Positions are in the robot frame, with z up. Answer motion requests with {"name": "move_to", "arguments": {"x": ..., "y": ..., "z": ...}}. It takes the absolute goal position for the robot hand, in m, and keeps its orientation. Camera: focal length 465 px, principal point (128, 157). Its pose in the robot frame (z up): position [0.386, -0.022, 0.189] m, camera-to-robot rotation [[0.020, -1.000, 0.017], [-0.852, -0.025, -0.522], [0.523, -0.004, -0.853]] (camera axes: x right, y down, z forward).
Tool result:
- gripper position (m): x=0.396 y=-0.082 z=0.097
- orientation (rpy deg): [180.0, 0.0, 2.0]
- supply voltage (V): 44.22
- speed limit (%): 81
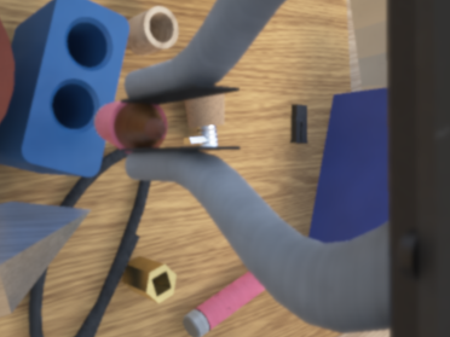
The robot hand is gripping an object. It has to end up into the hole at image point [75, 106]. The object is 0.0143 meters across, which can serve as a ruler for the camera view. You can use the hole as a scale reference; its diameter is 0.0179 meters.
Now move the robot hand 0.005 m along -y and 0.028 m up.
{"name": "move_to", "arguments": {"x": 0.396, "y": -0.087, "z": 0.125}}

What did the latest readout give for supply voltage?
44.22 V

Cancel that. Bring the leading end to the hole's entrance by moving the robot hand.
{"name": "move_to", "arguments": {"x": 0.402, "y": -0.072, "z": 0.085}}
